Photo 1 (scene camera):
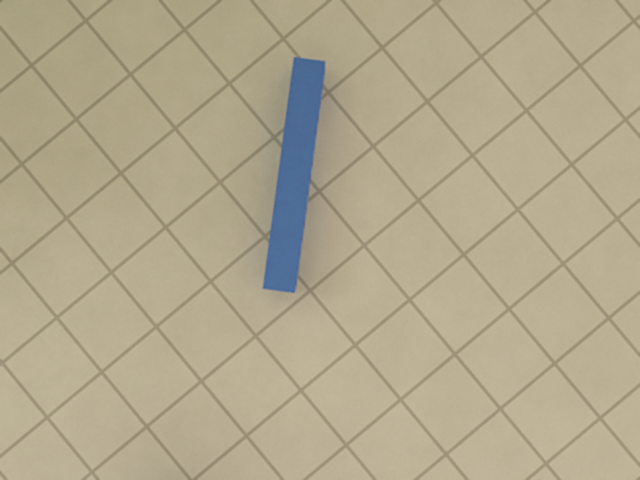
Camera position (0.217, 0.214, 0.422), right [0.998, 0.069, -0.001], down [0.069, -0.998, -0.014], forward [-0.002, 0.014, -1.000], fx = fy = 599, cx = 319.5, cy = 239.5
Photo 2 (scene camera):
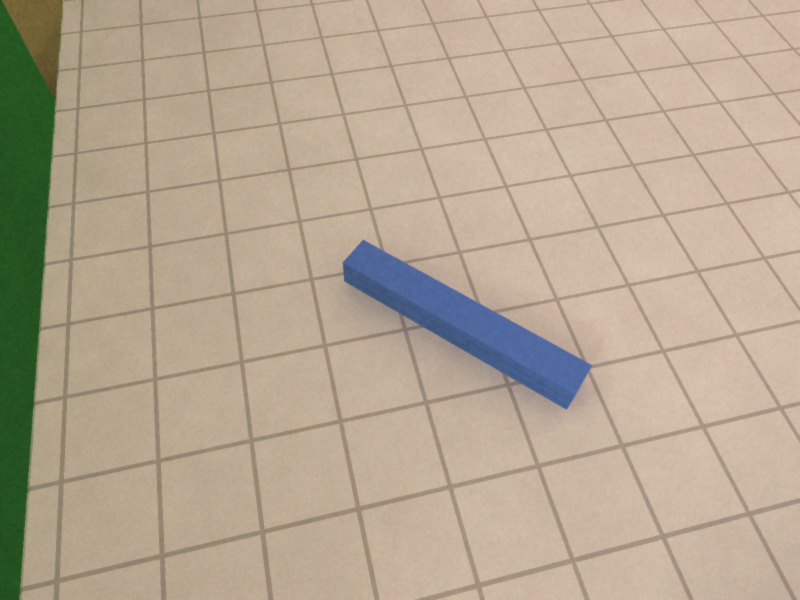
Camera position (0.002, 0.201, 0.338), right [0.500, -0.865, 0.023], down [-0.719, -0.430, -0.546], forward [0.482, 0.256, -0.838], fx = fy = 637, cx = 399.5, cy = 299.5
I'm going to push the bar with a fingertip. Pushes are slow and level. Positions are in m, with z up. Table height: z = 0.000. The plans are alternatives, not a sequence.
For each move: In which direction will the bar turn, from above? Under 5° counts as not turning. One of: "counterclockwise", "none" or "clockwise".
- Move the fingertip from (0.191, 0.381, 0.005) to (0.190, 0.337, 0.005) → none
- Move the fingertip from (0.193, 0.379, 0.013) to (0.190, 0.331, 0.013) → none
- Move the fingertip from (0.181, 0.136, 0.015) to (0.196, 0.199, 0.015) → none
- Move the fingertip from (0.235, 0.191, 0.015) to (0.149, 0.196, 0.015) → clockwise
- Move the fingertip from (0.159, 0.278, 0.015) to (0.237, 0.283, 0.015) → clockwise
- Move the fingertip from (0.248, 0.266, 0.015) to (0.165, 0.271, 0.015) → counterclockwise
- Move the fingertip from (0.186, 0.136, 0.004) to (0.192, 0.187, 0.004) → none
